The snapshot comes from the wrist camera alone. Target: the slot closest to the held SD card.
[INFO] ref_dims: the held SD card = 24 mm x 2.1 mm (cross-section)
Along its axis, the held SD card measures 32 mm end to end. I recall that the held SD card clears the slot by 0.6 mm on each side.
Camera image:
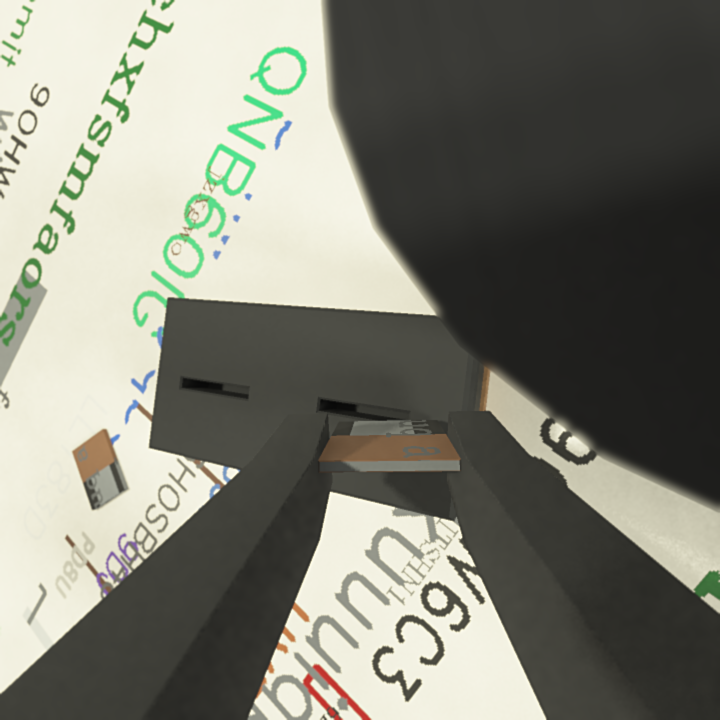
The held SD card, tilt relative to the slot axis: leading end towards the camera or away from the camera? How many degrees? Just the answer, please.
Away, 15 deg

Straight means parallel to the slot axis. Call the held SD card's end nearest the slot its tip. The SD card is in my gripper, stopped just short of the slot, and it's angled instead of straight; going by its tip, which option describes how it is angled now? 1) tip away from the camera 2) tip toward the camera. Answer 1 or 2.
1

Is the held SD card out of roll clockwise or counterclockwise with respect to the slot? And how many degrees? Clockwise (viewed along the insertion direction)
Counterclockwise, 8 deg

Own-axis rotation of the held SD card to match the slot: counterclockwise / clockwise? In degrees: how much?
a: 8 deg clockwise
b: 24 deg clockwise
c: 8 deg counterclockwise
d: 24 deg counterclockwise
a

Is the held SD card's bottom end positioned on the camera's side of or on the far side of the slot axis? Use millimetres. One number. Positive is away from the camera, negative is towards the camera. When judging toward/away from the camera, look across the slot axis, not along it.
-7.8

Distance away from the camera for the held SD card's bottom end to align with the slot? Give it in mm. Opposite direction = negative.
+7.8

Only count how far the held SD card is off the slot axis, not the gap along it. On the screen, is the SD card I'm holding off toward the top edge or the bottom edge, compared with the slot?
bottom

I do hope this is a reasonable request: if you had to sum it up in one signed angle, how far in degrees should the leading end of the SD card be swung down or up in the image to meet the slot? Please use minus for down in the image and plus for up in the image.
-11°

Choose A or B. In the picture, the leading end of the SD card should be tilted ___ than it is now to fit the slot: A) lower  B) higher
A
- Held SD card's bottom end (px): x=387, y=424
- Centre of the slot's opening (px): x=361, y=411
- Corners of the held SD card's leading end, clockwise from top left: x=338, y=421, x=437, y=419, x=437, y=428, x=339, y=429
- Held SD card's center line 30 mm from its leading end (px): x=388, y=462
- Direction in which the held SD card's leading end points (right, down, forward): [0.06, -0.07, 1.00]
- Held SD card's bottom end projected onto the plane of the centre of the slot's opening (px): x=393, y=423
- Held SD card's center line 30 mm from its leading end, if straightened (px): x=338, y=439
